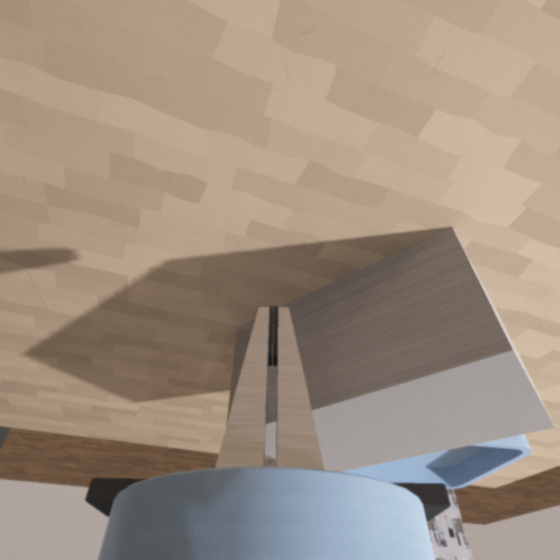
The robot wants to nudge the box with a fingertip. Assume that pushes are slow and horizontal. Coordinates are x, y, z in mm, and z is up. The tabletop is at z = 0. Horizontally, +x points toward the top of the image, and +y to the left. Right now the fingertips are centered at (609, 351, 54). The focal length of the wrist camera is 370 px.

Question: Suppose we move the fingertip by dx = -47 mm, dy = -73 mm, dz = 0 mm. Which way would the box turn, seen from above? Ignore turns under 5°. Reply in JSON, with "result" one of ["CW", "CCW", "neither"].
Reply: {"result": "CW"}

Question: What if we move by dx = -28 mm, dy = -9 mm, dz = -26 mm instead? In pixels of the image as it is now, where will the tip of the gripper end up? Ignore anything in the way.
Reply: (293, 305)

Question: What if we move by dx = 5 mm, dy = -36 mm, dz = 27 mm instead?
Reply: (374, 361)
